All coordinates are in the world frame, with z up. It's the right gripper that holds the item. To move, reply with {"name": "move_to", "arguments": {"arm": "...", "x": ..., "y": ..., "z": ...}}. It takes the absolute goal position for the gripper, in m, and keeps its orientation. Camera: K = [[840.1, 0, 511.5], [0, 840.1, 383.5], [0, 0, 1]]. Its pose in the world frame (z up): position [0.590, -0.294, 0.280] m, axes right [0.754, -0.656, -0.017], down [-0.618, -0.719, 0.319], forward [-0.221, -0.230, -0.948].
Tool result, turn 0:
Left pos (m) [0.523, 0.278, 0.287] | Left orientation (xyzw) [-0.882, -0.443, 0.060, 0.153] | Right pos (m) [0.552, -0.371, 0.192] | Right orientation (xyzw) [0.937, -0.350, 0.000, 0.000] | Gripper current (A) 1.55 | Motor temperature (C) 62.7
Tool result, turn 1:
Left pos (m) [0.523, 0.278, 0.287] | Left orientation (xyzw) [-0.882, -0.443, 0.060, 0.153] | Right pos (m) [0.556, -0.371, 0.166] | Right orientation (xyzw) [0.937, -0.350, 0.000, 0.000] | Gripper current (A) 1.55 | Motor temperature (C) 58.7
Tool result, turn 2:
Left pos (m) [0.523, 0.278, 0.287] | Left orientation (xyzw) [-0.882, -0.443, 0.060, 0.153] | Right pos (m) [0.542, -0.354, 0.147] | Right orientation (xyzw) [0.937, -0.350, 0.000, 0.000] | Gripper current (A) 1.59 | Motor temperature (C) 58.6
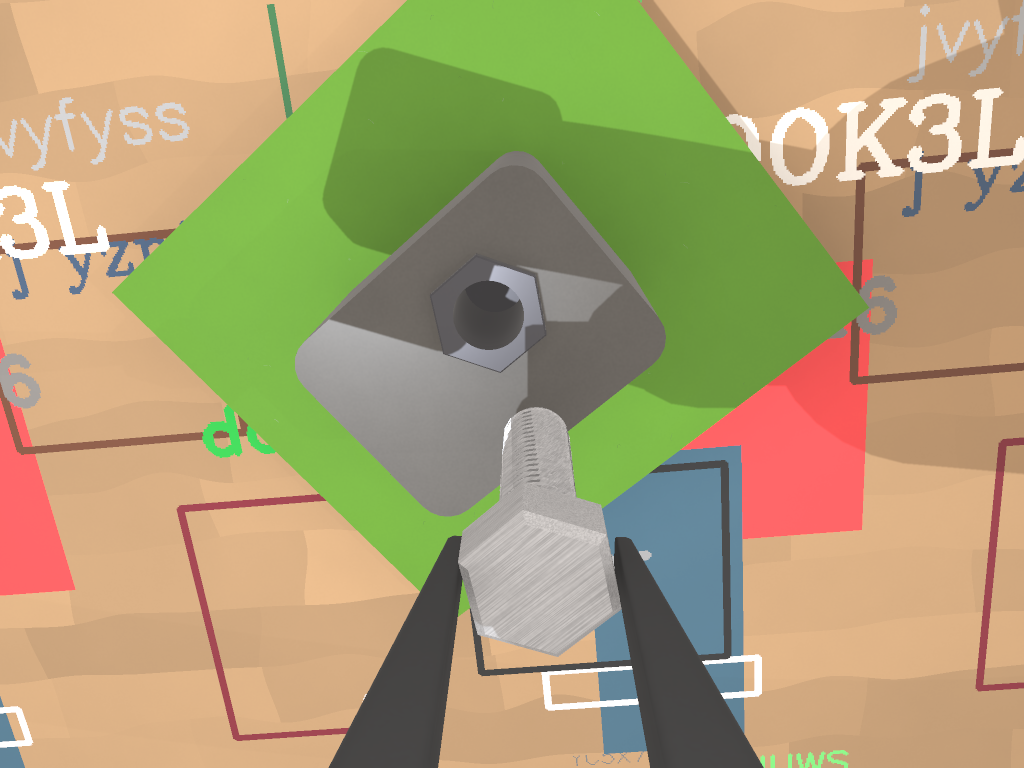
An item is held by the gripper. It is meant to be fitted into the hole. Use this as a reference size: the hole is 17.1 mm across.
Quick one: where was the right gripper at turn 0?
[0.552, -0.371, 0.192]
